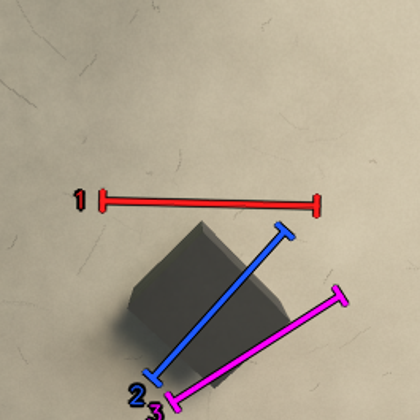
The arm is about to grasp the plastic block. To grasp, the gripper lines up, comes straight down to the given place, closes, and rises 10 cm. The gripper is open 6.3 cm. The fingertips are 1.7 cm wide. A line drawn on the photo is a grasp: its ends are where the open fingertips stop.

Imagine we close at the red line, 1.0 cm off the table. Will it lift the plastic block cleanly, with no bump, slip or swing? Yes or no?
No
